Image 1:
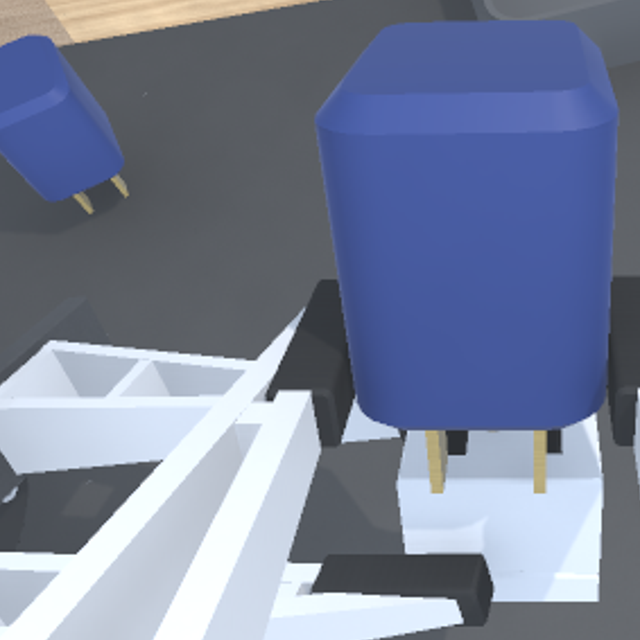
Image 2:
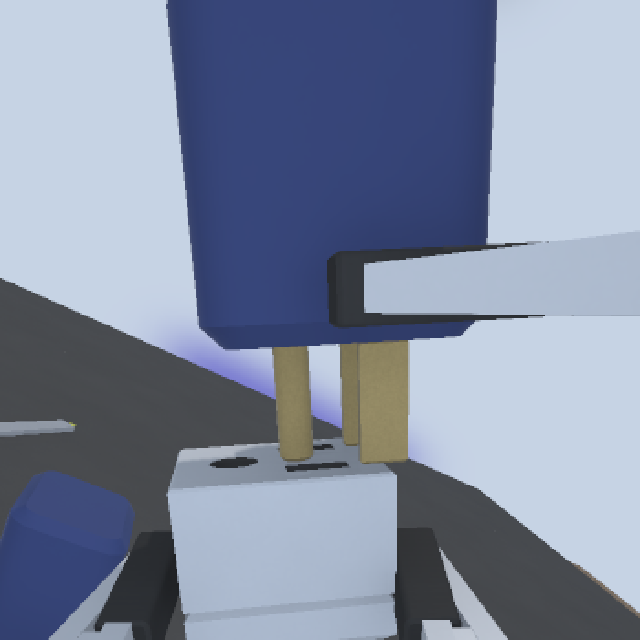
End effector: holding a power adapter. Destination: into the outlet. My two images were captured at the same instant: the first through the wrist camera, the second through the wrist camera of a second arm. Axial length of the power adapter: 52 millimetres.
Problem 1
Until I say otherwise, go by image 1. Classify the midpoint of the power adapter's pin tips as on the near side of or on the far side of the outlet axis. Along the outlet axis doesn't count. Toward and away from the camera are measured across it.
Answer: near side
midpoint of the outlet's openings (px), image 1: (502, 410)
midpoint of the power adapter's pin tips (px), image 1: (491, 451)
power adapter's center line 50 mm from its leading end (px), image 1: (473, 72)
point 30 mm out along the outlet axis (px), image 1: (495, 217)
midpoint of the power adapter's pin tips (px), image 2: (337, 455)
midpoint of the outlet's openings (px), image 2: (275, 459)
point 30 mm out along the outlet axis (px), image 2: (259, 225)
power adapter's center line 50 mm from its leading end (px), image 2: (323, 27)
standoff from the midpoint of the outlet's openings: 0.2 mm
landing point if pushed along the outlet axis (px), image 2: (337, 456)
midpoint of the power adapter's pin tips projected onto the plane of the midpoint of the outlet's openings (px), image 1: (491, 451)
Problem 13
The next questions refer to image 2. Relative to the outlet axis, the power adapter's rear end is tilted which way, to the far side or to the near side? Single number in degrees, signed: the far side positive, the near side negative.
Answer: 0.0
